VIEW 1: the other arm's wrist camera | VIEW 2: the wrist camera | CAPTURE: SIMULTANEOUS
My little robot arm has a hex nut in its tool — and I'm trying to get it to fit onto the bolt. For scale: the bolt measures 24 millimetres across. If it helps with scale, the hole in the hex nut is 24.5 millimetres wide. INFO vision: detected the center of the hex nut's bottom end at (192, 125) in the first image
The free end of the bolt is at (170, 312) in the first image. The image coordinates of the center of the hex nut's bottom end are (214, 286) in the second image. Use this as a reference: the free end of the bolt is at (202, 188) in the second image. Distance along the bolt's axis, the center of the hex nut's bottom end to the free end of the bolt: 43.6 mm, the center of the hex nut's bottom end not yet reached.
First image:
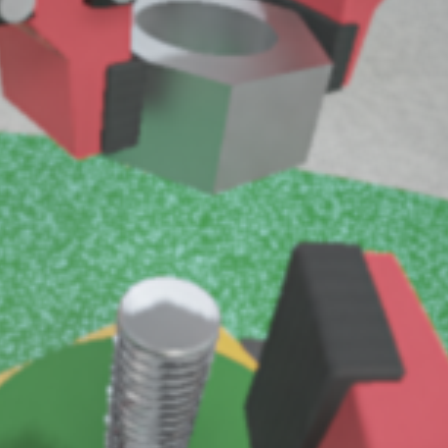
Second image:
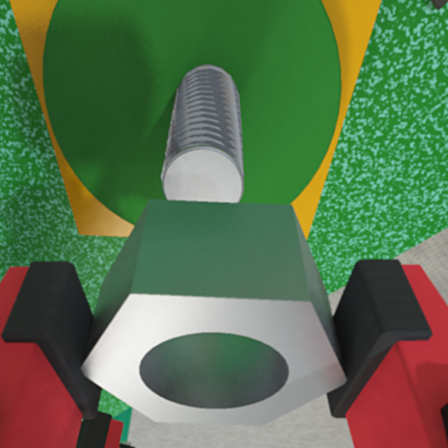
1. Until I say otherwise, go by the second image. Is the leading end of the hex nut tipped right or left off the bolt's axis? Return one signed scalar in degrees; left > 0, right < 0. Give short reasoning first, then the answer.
Leading end at (214, 286)
20 mm back along its center line: (213, 374)
If it were straight, that would be at (213, 374)
The difference has a component of 0.0 px left
At about 6.06 px/mm, that's 0.0 / 6.06 = 0.0 mm
Its tail end leans asin(0.0 / 20) = 0° that way
So: 0
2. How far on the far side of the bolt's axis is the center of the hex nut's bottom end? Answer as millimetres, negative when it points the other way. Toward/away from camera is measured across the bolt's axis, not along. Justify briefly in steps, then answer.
The second image: leading end at (214, 286), bolt at (202, 188)
The first image: leading end at (192, 125), bolt at (170, 312)
Let g be the gap along the axis, d the offset away from the second image's camera, and s the offset to the right in the second image
s ≈ 3.6 mm
In the second image it looks 17.9 mm out along the axis: 0.53 g + 0.85 d - 0.03 s = 17.9
In the first image it looks 35.1 mm out along the axis: 0.69 g - 0.52 d + 0.5 s = 35.1
Solving: g = 43.7 mm, d = -6.1 mm
So: -6.1
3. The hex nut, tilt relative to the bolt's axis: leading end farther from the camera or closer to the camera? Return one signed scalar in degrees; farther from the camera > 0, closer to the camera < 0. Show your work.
If it were straight, the hex nut would be seen about 46° from end-on
It's seen about 46° from end-on
Its tail end leans 46 - 46 = 0°
So: 0
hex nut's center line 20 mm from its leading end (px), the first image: (206, 27)
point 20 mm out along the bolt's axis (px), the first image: (181, 244)
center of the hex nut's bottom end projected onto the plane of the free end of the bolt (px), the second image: (216, 168)
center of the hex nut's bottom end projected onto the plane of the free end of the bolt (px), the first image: (167, 290)
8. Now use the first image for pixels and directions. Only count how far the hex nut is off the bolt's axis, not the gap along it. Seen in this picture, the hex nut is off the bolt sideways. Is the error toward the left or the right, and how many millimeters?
Toward the left, 1.4 mm
